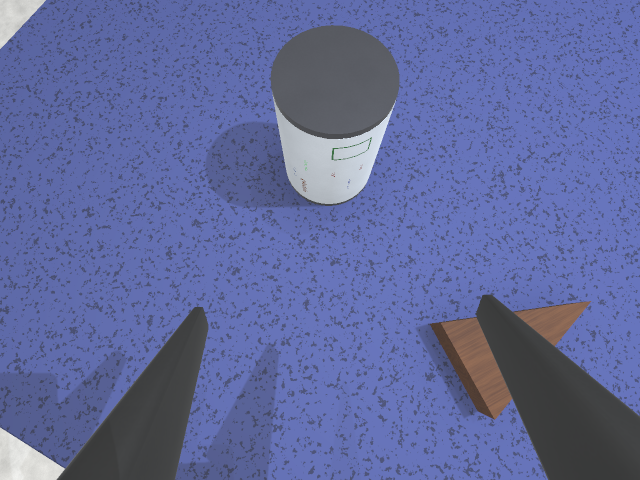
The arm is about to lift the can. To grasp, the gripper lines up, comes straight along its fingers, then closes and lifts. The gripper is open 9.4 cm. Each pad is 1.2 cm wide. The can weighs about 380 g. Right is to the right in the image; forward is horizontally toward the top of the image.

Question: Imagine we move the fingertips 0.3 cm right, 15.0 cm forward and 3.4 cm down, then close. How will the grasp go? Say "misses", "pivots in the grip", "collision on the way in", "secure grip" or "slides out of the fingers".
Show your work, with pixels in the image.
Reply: Open fingertips: (254, 40) and (423, 36)
Their height above the table: 12.1 cm
Way in: clear.
Between the pads: nothing. They close 0.8 cm to the side of it.
Answer: misses

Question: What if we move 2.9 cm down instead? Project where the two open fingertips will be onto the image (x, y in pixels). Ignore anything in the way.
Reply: (226, 319) and (446, 309)

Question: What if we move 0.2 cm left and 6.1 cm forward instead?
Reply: (214, 153) and (455, 146)

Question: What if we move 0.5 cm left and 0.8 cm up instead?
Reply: (181, 315) and (475, 302)

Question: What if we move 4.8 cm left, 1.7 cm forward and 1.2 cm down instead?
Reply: (94, 272) and (338, 262)
